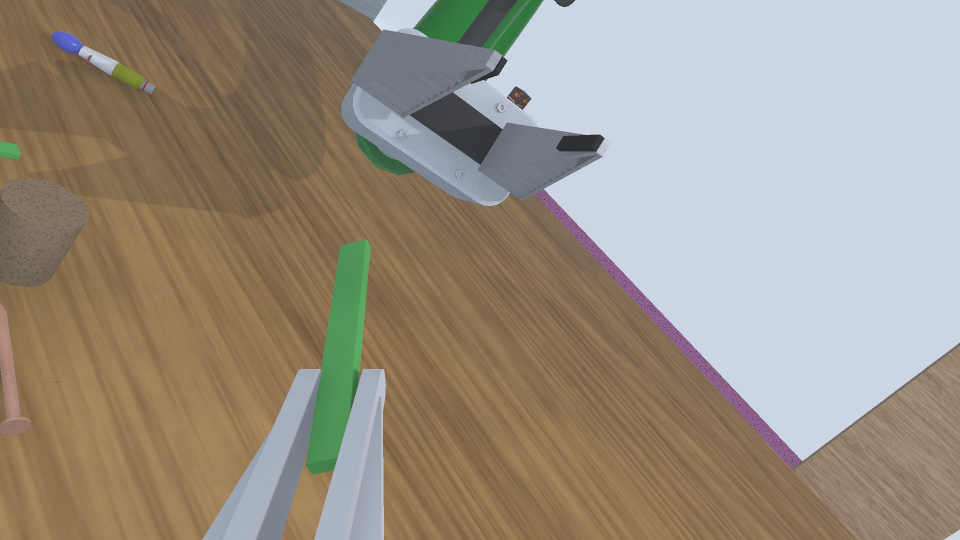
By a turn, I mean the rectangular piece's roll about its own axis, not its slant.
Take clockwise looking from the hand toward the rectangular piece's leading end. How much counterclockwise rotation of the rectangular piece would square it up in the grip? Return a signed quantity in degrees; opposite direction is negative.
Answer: -12
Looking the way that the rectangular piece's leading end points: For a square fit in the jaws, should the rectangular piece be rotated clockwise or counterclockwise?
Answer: clockwise
